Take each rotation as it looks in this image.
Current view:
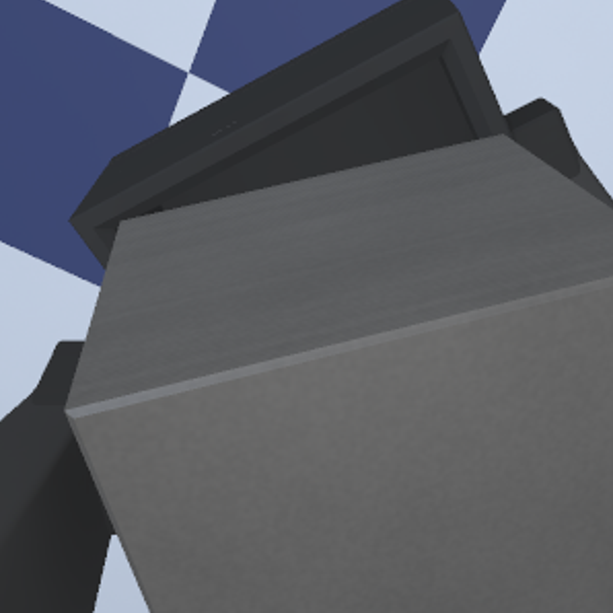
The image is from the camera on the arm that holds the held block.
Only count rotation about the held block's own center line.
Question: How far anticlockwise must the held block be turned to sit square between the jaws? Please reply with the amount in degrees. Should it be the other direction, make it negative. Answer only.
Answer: -12
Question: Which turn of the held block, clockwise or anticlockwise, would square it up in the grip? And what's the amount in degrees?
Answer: 12 degrees clockwise
